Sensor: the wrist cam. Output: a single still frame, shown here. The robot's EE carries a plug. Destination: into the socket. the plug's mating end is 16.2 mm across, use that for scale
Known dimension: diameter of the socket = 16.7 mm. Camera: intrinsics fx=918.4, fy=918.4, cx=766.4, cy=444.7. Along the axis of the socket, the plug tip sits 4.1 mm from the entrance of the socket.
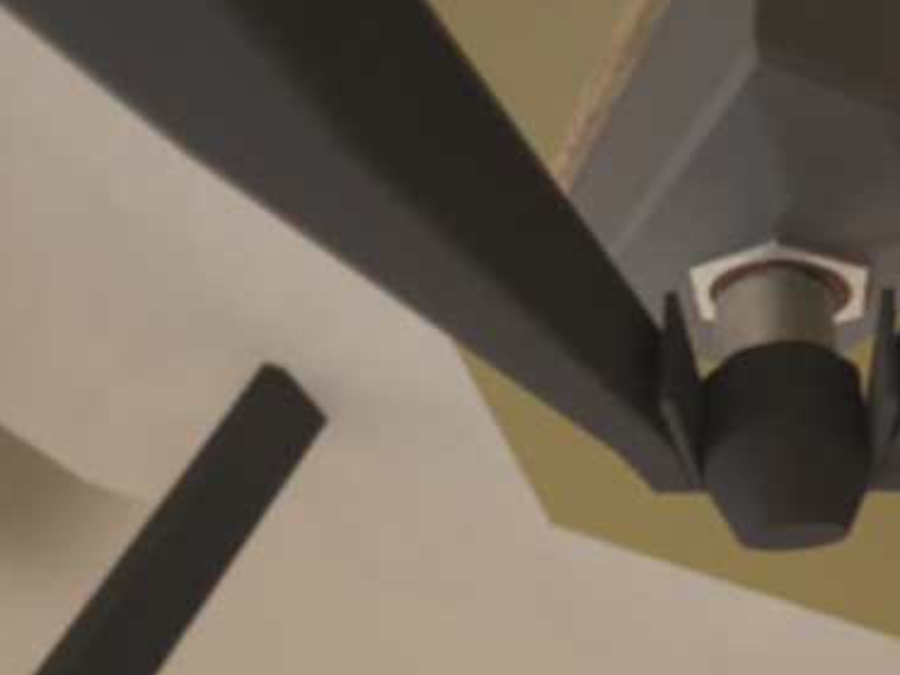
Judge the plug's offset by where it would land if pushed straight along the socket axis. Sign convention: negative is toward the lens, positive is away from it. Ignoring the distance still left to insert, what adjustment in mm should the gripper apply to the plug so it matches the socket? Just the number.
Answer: 9.4
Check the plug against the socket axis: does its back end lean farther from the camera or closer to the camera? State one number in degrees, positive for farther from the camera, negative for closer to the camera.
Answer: -0.9
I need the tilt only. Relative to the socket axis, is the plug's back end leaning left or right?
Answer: right
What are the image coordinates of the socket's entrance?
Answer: (780, 295)
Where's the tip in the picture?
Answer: (771, 289)
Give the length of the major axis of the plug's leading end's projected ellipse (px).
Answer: 83
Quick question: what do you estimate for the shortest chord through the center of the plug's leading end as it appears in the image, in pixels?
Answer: 40
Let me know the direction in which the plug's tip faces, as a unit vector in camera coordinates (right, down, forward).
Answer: [-0.08, -0.94, 0.33]
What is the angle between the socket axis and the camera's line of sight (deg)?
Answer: 62.2
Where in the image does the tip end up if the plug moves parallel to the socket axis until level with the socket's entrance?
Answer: (771, 263)
